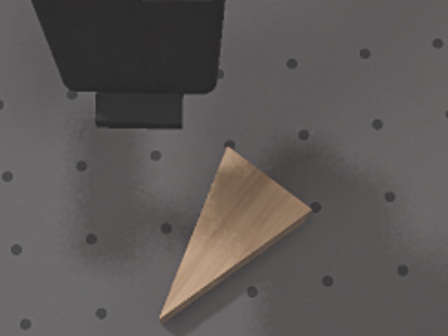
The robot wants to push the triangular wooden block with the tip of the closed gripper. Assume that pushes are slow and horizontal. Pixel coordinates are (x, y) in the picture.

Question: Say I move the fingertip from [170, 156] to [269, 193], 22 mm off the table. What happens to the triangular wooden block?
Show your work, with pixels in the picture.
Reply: In the picture, it goes mostly right.
The center of mass is at [231, 230].
The push's line passes above the center of mass.
Pushing right, above the center of mass, turns it clockwise.
Answer: It slides, and turns clockwise by about 45° (seen from above).
